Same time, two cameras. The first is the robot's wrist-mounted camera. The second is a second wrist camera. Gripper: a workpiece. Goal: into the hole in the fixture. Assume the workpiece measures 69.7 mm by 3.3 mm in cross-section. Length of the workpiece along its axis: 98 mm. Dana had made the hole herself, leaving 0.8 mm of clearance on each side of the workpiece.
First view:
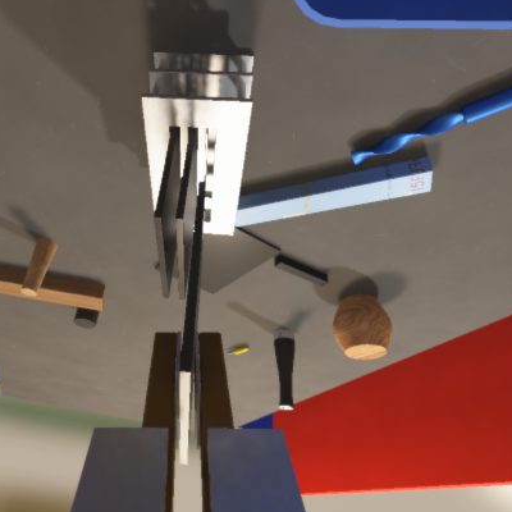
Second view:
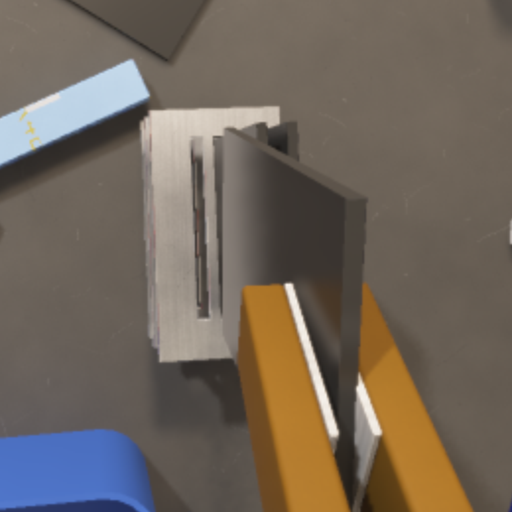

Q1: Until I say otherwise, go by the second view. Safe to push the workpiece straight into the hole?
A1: No. Swing the workpiece's back end 12° up in the image, pivoting on its leading end. Move the workpiece 1 mm left and 1 mm down in the image. Then push it straight in.
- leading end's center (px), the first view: (199, 239)
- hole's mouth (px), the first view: (208, 181)
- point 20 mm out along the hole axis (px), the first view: (205, 207)
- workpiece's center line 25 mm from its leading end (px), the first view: (196, 274)
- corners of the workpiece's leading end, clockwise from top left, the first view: (198, 180), (206, 181), (200, 286), (194, 285)
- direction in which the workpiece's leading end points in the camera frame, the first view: [0.09, -0.70, 0.71]
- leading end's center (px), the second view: (227, 234)
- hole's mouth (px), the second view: (200, 228)
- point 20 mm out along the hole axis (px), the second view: (210, 231)
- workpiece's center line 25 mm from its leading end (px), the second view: (245, 259)
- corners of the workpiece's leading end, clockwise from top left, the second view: (222, 127), (233, 127), (232, 334), (222, 335)
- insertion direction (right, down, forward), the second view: [-0.08, 0.02, 1.00]
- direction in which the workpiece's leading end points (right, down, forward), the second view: [-0.06, -0.19, 0.98]
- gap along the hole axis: 42 mm
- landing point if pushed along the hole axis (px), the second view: (203, 226)
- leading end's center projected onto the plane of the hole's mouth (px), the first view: (206, 182)
